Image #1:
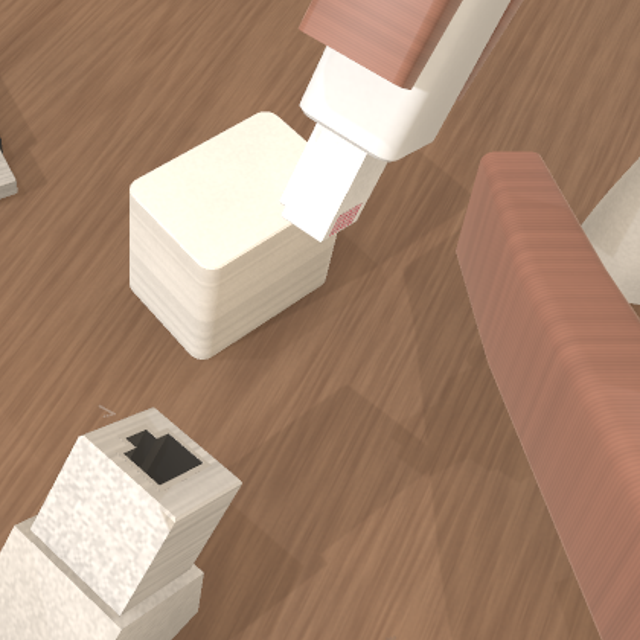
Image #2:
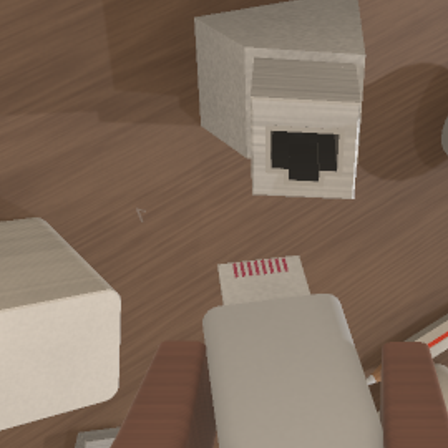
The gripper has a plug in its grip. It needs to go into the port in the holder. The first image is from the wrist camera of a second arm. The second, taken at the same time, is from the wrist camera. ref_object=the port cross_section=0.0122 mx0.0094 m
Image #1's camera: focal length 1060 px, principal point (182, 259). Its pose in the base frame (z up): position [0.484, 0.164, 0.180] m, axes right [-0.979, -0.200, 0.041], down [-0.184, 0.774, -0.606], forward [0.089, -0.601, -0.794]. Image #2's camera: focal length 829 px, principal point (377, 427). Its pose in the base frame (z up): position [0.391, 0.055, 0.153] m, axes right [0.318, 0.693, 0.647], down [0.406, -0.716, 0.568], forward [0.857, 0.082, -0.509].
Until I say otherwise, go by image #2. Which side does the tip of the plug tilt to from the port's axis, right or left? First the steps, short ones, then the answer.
Tip at (260, 278)
30 mm back along its center line: (292, 418)
If it were straight, that would be at (252, 420)
The difference has a component of 40.1 px right
At about 8.4 px/mm, that's 40.1 / 8.4 = 4.8 mm
Its tail end leans asin(4.8 / 30) = 9° that way, so its tip points left
=> left

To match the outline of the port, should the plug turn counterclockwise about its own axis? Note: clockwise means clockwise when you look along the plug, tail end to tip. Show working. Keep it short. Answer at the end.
Across its tip, its midline runs from (220, 283) to (299, 273)
Matched to the port, that would run from (219, 280) to (299, 276)
So it's rolled about 4° counterclockwise
=> no

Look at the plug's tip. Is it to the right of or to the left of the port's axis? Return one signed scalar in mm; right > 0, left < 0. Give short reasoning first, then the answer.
Tip at (260, 278), port at (304, 151)
Gap along the axis ≈ 41.1 mm
Pushed straight in, it lands at (267, 149)
Its miss has a component of 37.1 px left
Scale that way ≈ 5.56 px/mm
Offset = 37.1 / 5.56 = 6.7 mm
=> -6.7
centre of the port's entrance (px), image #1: (164, 458)
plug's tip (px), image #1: (318, 219)
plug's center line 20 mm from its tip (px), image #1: (383, 92)
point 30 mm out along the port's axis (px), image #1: (259, 291)
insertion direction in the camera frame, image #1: [-0.44, 0.82, 0.36]
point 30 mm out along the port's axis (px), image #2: (305, 239)
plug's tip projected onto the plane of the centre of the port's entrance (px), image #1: (187, 447)

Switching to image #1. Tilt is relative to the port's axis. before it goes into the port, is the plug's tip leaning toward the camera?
no
